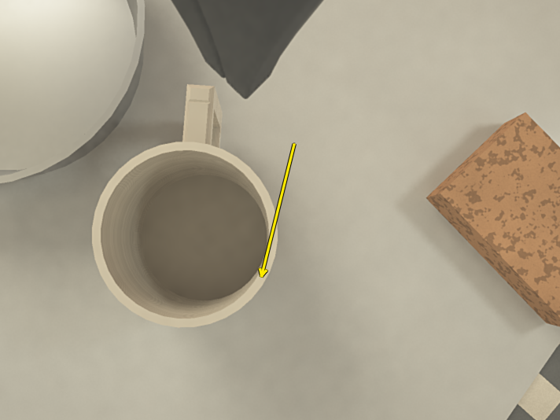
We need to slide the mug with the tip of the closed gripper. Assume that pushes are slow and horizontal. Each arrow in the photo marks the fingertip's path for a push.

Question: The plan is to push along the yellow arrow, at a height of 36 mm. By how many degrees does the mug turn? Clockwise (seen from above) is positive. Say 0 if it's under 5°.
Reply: 36
